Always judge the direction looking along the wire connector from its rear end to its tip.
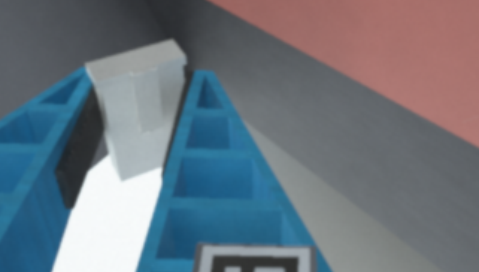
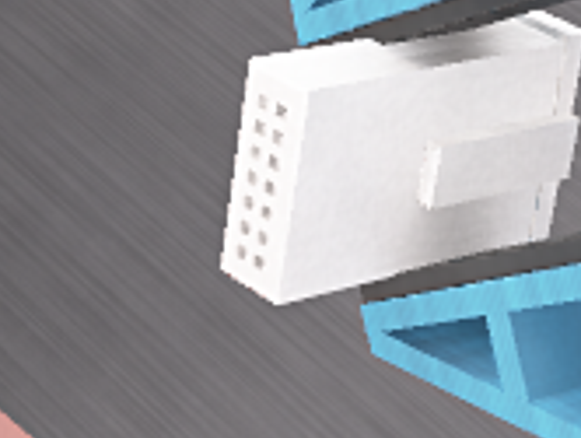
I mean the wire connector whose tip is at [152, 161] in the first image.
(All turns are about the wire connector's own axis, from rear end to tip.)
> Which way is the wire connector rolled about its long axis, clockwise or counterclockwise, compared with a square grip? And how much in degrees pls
counterclockwise, 31.6°
